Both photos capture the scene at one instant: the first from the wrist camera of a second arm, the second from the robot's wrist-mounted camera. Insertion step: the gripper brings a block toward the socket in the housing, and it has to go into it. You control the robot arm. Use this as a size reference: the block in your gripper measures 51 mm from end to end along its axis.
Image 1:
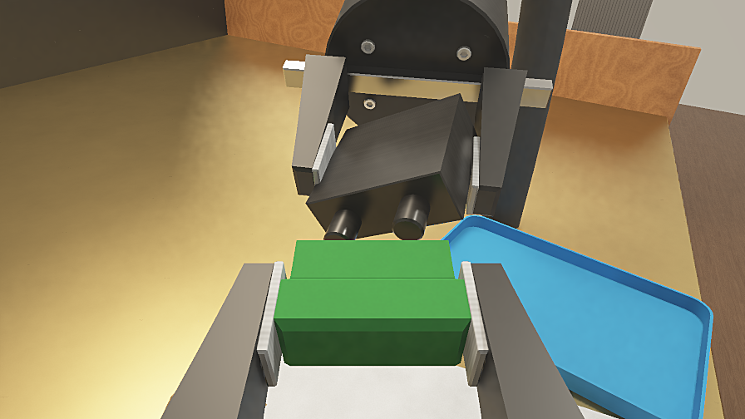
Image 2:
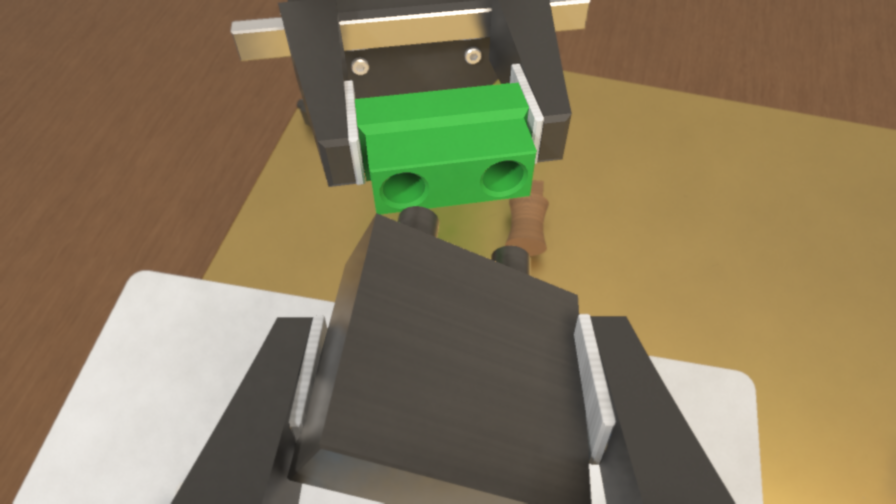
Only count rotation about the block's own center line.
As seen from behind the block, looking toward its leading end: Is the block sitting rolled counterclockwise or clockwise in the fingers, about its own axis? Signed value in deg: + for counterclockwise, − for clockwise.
-27

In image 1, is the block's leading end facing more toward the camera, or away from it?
Toward
